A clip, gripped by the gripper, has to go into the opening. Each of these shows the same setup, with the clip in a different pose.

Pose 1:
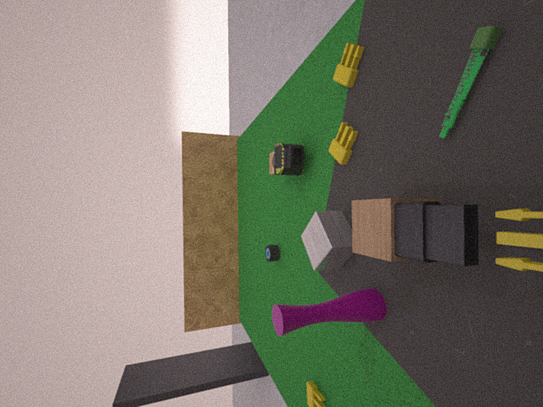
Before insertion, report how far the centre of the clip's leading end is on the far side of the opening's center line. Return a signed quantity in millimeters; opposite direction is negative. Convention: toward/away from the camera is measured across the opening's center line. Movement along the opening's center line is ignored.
0.0
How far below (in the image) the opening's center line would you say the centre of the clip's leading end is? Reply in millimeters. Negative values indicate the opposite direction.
0.0
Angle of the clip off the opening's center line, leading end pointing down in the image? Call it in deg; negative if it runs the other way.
0
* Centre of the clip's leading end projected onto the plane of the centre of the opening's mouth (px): [471, 235]
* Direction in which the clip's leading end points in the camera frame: [-0.32, 0.00, 0.95]

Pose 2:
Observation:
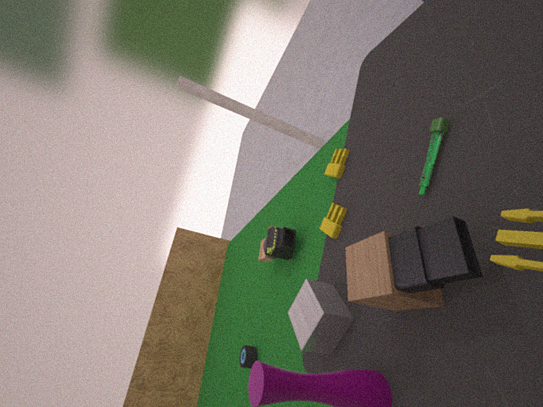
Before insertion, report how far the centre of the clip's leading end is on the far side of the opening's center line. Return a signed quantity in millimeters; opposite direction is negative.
-2.0
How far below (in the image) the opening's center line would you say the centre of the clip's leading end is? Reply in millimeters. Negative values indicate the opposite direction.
0.5
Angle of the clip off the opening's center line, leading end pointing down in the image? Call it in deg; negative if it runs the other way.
-23
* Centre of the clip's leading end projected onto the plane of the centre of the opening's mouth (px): [465, 246]
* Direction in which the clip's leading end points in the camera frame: [-0.32, 0.00, 0.95]

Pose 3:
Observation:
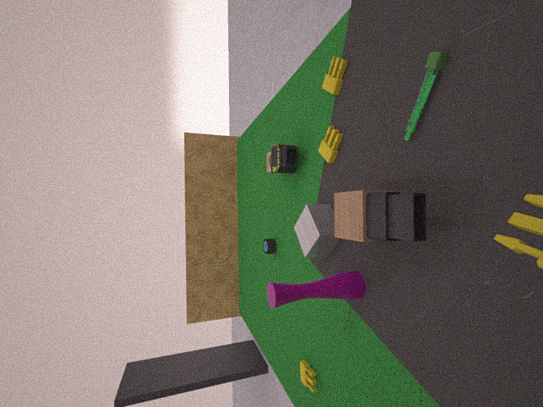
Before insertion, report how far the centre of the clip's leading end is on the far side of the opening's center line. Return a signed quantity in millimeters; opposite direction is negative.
-0.6
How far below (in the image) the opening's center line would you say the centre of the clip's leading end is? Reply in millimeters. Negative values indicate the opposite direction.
0.0
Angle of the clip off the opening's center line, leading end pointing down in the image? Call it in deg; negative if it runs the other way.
-16
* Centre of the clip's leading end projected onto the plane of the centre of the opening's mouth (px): [418, 216]
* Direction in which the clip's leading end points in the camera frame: [-0.09, -0.27, 0.96]

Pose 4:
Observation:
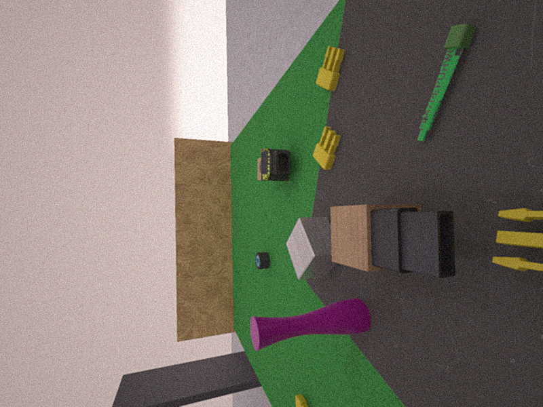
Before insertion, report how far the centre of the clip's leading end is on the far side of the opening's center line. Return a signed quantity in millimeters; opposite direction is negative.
18.5
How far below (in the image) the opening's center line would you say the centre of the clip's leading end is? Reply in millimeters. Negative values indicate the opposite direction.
-4.5
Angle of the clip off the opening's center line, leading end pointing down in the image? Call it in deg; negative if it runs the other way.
-1
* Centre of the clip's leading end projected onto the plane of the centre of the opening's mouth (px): [476, 236]
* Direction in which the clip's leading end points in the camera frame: [-0.32, 0.00, 0.95]

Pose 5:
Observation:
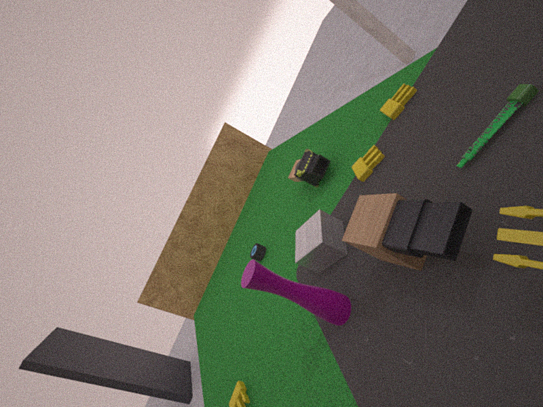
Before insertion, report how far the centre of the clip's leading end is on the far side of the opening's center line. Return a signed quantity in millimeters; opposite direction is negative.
-3.2
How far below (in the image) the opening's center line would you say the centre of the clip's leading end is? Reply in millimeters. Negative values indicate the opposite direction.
-0.3
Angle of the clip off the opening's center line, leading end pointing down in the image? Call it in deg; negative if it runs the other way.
-2
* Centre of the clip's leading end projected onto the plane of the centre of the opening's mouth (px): [453, 230]
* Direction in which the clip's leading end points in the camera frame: [-0.30, -0.04, 0.95]

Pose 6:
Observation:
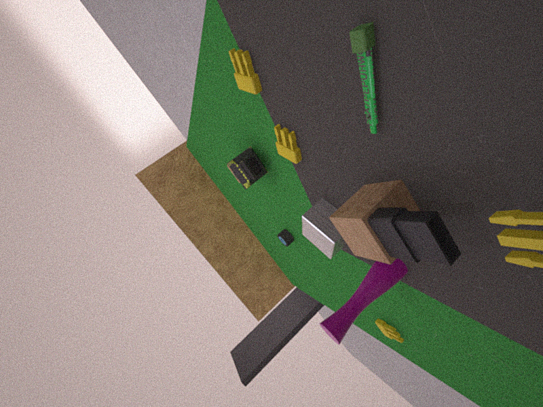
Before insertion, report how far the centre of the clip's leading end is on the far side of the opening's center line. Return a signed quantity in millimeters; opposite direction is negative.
3.7
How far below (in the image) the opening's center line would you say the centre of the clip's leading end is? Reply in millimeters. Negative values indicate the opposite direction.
-3.3
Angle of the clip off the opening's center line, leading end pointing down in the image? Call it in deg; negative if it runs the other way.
-1
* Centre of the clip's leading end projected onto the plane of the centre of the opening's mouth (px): [449, 232]
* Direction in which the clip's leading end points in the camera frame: [-0.29, -0.01, 0.96]
